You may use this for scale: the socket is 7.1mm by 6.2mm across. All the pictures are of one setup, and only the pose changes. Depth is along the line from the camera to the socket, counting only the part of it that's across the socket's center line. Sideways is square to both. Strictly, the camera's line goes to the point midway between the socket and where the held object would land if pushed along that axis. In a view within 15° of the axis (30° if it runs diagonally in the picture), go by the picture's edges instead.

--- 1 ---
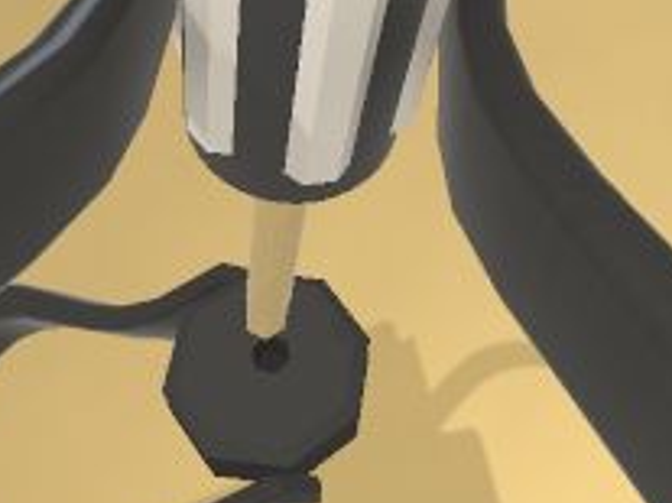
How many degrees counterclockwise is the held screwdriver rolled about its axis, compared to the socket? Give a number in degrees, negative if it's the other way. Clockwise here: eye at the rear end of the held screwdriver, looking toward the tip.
-10
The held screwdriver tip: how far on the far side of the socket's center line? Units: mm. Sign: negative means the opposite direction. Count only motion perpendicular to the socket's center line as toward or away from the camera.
-0.1
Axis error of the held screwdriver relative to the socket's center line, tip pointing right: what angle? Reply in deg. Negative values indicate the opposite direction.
-6
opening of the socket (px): [270, 354]
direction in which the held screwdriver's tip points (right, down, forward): [-0.21, 0.54, 0.82]
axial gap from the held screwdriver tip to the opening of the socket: 17.0 mm

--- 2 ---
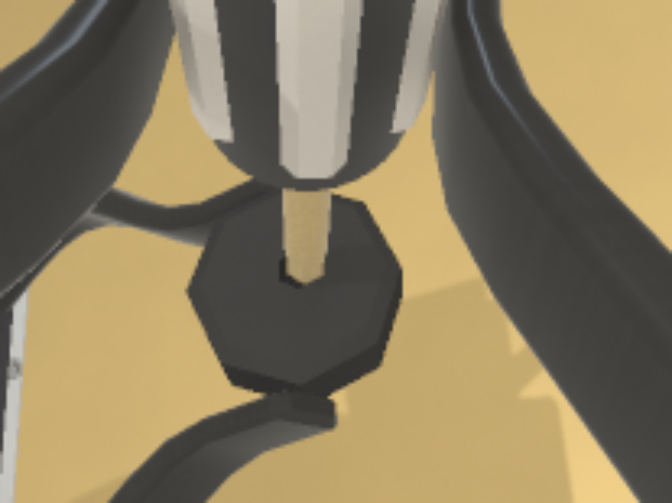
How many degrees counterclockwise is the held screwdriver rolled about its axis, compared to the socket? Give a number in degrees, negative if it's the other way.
-8
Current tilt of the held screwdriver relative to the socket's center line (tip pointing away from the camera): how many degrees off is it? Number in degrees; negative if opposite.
6
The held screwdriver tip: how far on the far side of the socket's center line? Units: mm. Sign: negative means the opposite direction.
-0.7
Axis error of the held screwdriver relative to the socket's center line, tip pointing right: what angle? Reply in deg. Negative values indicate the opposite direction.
-4
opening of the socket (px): [297, 269]
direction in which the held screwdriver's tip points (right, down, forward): [-0.14, 0.44, 0.88]
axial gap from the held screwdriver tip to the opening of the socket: 2.4 mm

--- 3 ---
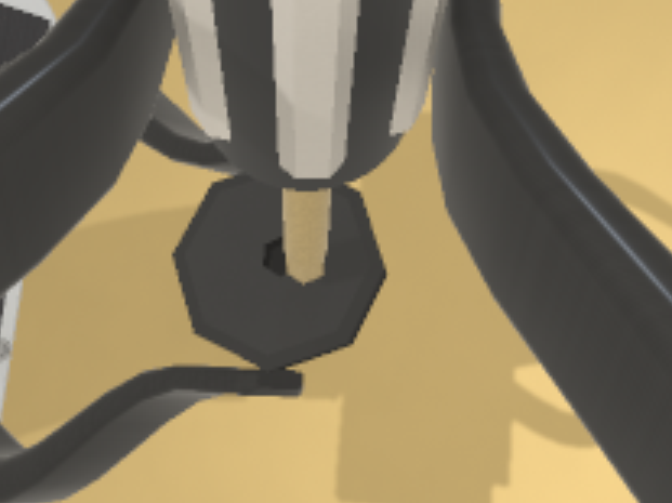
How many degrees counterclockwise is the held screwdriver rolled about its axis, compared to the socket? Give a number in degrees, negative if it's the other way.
0
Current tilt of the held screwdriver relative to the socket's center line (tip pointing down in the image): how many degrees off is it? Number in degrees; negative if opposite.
11
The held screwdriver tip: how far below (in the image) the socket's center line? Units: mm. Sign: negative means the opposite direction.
1.8
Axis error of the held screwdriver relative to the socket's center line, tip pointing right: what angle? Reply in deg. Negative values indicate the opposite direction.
-5
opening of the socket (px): [282, 255]
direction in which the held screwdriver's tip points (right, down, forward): [-0.14, 0.44, 0.88]
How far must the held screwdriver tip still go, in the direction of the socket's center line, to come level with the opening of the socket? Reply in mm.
Hard to tell from nearly end-on: about 0 to 12 mm. A look from the side would help.

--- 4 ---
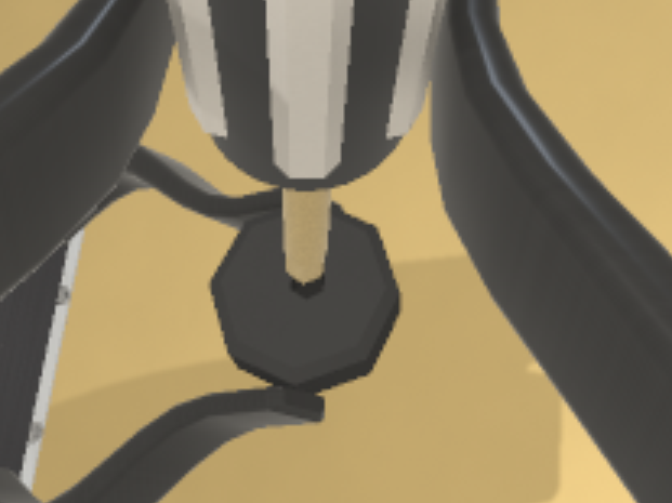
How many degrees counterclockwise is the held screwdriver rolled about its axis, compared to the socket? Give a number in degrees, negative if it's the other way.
-2
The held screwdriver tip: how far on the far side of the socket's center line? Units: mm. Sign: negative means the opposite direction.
-5.2
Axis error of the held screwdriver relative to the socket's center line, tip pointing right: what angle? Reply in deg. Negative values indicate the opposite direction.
-5
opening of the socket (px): [307, 280]
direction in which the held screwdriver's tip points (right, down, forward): [-0.14, 0.44, 0.88]
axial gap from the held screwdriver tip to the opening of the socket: 25.7 mm

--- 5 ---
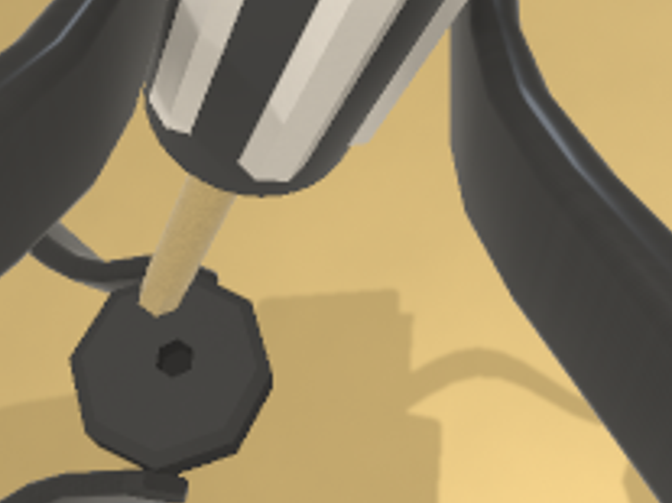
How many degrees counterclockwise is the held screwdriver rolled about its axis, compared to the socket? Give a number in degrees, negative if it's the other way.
0
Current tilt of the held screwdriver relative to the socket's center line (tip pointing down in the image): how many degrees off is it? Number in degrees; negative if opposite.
4
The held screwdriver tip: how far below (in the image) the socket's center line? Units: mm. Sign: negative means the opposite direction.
-2.8
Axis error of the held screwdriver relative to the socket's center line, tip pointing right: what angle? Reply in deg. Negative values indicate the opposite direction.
-14
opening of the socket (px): [175, 358]
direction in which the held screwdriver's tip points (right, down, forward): [-0.39, 0.49, 0.78]
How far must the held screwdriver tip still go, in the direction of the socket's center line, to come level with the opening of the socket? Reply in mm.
Hard to tell from nearly end-on: about 18 to 41 mm. A look from the side would help.

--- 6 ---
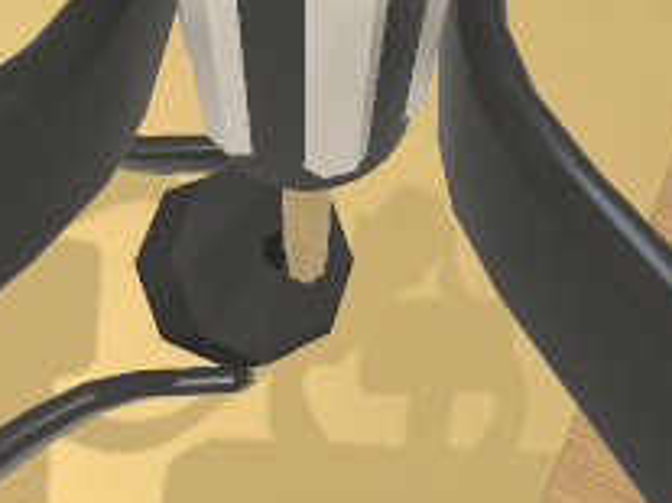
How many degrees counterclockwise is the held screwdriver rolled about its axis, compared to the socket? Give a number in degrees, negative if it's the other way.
3
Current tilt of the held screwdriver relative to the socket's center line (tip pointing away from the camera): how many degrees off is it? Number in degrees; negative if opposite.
30
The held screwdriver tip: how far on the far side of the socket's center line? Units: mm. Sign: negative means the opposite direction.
-0.8
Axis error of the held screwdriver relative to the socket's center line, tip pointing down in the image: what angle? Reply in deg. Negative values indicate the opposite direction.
17
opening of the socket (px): [278, 251]
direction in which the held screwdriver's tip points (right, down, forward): [-0.14, 0.44, 0.88]
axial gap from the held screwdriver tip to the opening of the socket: 8.5 mm

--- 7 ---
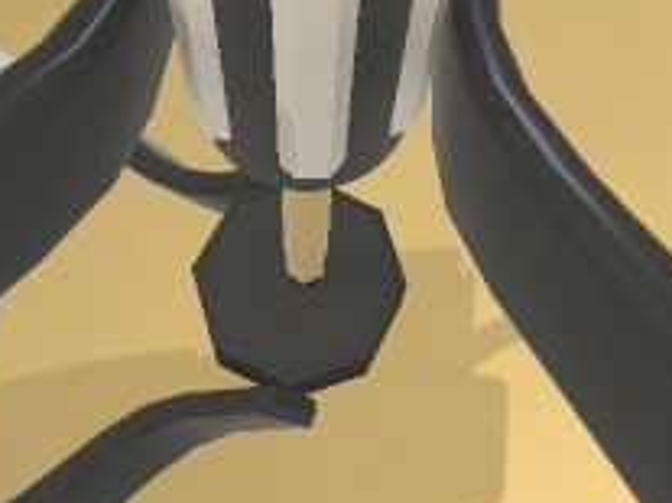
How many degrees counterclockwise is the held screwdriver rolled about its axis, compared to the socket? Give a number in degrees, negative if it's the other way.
0
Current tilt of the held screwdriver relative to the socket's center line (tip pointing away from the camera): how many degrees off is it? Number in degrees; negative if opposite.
0
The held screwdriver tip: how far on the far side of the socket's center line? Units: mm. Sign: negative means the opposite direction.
0.0
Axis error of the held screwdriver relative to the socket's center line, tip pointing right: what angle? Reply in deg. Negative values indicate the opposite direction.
0
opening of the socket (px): [305, 268]
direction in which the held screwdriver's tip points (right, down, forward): [-0.14, 0.44, 0.88]
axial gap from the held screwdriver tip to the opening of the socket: 1.9 mm
